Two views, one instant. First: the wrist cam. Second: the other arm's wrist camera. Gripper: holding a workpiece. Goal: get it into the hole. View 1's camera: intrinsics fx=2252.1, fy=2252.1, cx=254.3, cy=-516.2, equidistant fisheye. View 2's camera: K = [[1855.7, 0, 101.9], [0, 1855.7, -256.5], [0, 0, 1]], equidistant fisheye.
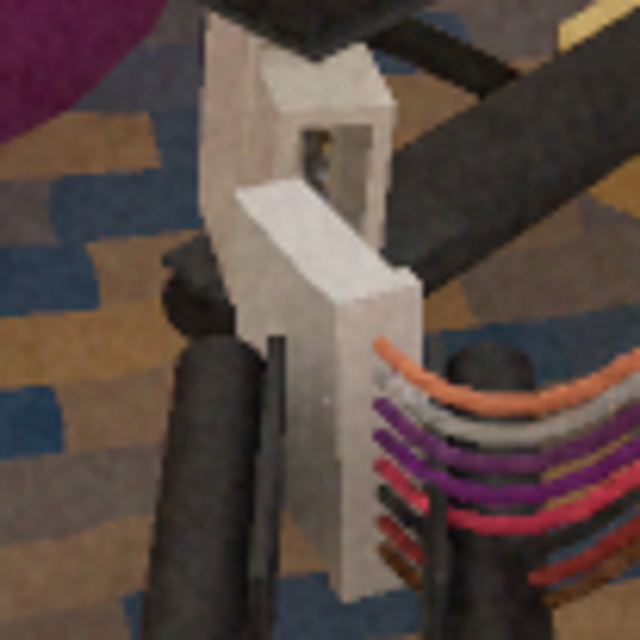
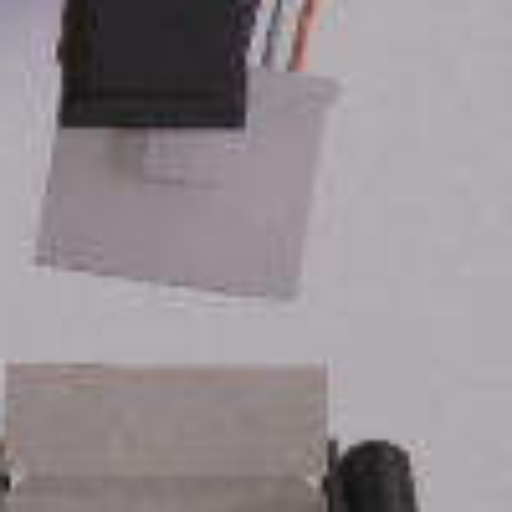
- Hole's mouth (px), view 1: (325, 250)
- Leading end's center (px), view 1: (269, 317)
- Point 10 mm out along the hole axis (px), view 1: (362, 343)
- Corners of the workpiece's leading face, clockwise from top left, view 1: (229, 189), (298, 175), (307, 434), (241, 451)
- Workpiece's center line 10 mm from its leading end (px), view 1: (334, 393)
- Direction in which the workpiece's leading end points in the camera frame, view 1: [-0.37, -0.13, 0.92]
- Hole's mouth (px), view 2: (166, 365)
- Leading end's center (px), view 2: (162, 281)
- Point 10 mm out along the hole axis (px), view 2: (167, 225)
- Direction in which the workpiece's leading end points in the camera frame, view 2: [-0.16, 0.98, -0.15]
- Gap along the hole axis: 0.0062 m
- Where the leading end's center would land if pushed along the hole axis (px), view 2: (162, 365)
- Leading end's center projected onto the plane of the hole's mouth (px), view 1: (249, 259)
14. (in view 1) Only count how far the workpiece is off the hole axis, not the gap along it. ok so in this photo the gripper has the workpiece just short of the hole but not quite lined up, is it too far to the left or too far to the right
too far to the left
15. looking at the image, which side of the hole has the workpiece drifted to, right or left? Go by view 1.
left
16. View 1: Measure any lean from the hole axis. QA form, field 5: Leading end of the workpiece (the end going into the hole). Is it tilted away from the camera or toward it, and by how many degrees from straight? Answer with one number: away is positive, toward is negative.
5°
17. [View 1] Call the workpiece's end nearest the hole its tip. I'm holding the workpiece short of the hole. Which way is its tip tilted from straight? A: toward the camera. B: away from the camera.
B
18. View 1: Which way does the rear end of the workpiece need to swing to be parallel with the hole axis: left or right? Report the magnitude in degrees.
12° left
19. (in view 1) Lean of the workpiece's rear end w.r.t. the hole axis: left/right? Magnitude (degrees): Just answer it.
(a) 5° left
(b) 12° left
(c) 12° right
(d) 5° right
c
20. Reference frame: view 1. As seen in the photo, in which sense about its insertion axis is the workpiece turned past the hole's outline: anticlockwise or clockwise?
anticlockwise
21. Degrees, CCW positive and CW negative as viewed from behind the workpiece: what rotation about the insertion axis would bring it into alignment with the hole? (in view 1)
-3°
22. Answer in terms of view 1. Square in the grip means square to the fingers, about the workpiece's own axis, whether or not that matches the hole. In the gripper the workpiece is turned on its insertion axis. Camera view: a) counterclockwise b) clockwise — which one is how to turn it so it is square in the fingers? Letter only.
b
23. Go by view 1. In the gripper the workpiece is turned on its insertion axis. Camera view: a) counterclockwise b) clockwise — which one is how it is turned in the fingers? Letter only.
a
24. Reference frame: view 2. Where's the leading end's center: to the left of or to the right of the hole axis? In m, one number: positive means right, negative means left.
-0.0003
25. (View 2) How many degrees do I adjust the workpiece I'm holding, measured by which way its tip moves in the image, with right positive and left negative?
9°
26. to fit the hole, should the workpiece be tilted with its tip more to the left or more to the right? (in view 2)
right
